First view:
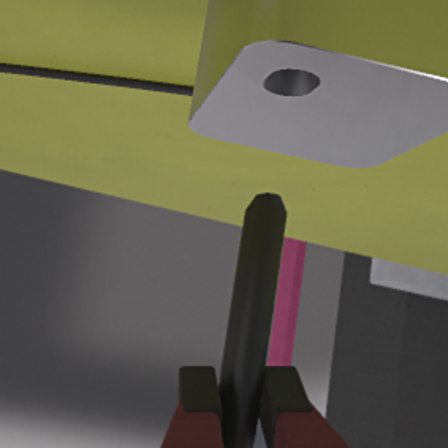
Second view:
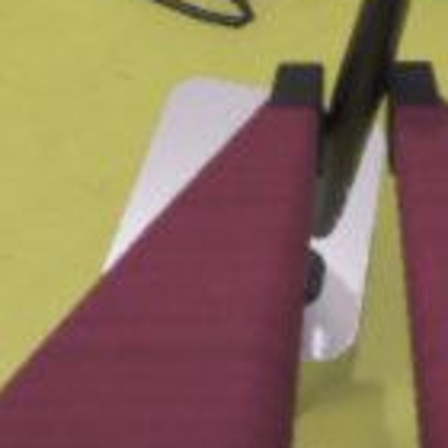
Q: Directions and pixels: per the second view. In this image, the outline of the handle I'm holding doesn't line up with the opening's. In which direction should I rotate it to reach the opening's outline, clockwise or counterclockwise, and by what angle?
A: Counterclockwise, 17°.
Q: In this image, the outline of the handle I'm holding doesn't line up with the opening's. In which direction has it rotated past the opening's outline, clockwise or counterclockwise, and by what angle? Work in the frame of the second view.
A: Clockwise, 17°.
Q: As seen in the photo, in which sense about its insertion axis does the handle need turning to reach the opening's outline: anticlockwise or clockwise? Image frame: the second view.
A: anticlockwise
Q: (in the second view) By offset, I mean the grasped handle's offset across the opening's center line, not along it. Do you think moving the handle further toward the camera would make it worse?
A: No
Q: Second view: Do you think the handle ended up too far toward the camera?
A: No
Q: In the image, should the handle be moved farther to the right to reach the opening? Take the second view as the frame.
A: No
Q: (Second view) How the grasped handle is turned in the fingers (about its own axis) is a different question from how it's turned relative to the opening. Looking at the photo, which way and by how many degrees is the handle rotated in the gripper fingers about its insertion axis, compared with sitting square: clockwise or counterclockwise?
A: clockwise, 27°
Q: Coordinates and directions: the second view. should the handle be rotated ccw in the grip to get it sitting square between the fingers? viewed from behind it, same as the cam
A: yes
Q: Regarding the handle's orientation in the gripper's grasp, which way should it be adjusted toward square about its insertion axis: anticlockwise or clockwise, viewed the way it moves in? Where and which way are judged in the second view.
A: Anticlockwise
